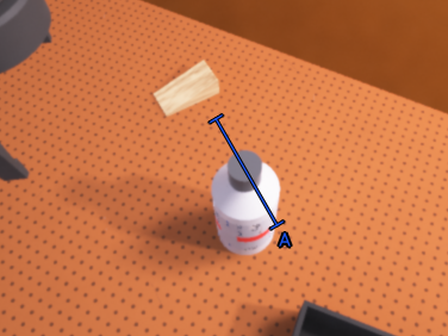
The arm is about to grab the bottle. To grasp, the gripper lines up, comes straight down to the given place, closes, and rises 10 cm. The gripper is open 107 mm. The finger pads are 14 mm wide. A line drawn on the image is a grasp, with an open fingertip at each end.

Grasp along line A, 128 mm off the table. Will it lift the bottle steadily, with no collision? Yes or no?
Yes
